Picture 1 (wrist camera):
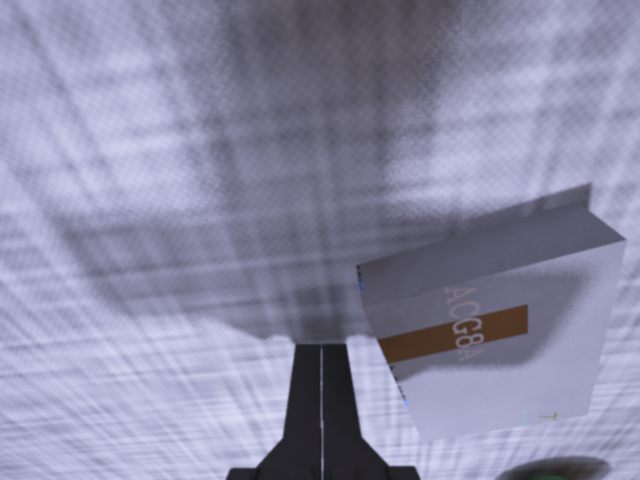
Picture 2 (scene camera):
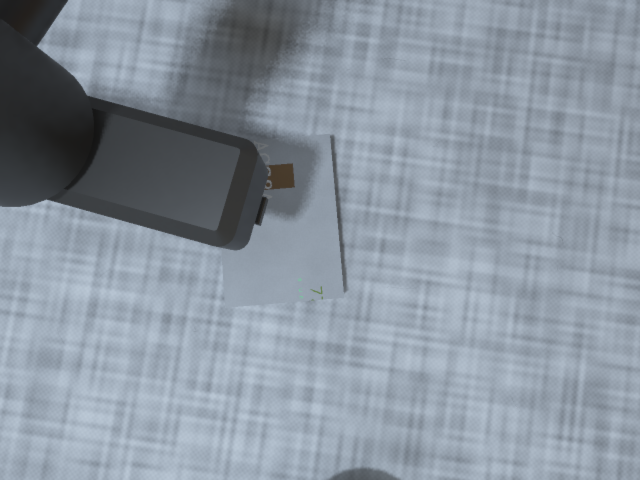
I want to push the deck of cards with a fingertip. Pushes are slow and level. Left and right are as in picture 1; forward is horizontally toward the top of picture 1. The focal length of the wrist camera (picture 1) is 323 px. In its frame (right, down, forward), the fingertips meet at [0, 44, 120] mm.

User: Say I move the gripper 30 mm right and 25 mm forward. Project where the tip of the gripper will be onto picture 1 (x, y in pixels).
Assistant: [413, 313]

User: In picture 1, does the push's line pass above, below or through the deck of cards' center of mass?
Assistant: Above it

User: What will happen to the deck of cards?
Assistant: It slides, and turns clockwise by about 25° (seen from above).
